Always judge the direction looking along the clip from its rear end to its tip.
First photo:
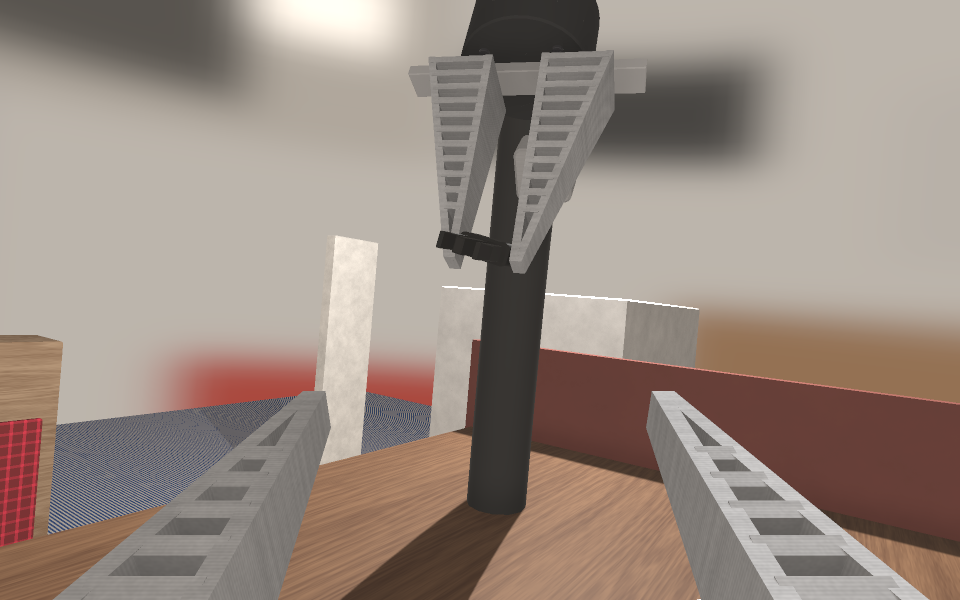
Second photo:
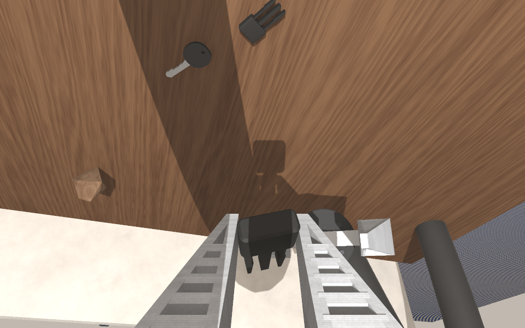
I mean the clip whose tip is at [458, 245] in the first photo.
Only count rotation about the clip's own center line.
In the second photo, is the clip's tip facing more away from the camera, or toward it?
Away
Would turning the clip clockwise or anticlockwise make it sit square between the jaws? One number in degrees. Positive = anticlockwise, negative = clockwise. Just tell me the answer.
-14
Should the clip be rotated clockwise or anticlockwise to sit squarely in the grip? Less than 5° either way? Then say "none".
Clockwise
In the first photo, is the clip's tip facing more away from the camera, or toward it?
Toward
